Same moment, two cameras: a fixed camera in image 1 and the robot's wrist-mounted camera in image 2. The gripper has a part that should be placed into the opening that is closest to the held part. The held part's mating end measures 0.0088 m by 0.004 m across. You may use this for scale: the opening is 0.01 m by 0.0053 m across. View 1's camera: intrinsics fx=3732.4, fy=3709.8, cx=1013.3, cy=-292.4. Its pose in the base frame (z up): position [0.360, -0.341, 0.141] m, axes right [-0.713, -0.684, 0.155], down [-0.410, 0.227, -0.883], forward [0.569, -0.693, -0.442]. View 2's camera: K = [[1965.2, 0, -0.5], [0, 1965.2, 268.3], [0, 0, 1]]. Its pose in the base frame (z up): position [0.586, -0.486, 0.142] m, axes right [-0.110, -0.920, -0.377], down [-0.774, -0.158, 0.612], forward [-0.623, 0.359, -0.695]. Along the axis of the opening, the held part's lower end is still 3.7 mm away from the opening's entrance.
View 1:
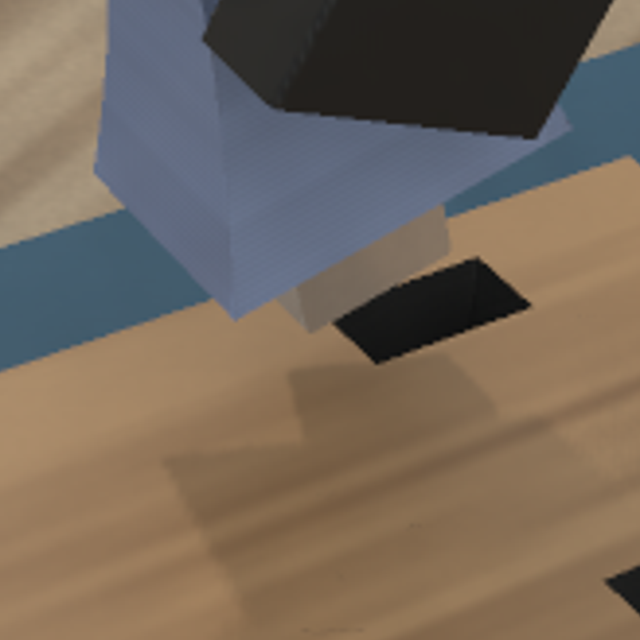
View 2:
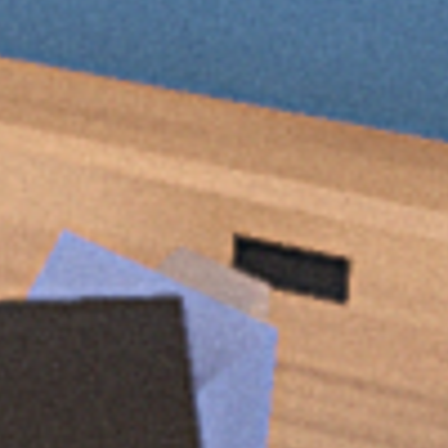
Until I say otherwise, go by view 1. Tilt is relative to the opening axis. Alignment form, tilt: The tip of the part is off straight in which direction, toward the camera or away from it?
The tip is off straight by 9.3° away from the camera.

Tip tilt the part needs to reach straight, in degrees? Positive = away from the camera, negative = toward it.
-9.3°

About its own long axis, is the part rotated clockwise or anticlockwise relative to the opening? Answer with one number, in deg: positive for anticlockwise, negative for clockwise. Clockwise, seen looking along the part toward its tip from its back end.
-1.5

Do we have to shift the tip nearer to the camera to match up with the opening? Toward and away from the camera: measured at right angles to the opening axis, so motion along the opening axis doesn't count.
no

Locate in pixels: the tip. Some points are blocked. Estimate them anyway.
(360, 274)

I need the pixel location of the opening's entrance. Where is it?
(428, 309)

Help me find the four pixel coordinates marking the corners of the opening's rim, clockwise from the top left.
(320, 312), (477, 256), (534, 306), (376, 365)

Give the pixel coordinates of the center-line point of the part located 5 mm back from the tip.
(345, 205)

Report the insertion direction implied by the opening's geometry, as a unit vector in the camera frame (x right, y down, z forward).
[-0.16, 0.88, 0.44]

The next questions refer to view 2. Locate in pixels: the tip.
(225, 284)

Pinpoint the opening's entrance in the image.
(290, 269)

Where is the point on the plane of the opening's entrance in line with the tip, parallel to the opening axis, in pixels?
(238, 256)

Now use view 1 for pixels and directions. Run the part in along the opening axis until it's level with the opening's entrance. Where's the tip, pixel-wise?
(354, 332)
